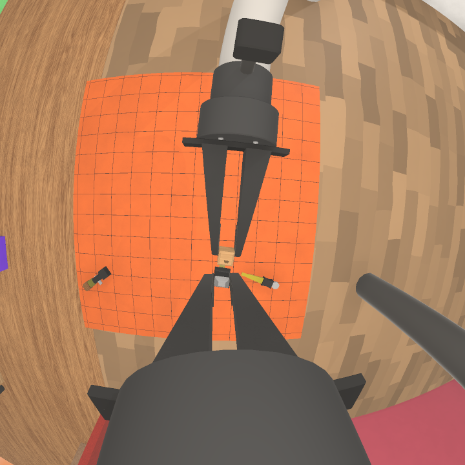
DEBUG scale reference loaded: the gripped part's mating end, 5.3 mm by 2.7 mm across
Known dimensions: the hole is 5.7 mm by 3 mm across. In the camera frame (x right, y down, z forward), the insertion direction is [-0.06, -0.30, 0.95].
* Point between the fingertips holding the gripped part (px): (221, 277)
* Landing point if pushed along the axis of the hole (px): (221, 261)

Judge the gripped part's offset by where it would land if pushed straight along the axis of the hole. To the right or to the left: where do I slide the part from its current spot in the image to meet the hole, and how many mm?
To the right, 4.8 mm
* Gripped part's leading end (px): (221, 266)
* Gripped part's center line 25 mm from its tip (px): (221, 271)
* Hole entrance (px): (226, 261)

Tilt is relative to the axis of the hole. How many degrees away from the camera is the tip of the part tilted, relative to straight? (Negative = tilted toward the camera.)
14°

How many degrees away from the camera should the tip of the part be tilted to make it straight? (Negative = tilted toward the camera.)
-14°

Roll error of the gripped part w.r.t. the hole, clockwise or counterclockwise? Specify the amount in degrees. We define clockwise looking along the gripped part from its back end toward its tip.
Can't tell exactly from this view: somewhere between 9° clockwise and 42° counterclockwise. A closer look or another angle would help.
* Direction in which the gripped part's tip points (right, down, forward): [-0.04, -0.07, 1.00]

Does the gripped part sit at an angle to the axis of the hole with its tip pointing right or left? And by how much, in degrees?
0°
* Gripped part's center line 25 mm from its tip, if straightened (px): (222, 277)

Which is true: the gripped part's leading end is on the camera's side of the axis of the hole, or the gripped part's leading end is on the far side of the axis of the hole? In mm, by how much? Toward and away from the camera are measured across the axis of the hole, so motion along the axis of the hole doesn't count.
Camera's side, 1.0 mm

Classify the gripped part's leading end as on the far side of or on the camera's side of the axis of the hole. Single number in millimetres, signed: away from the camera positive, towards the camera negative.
-1.0
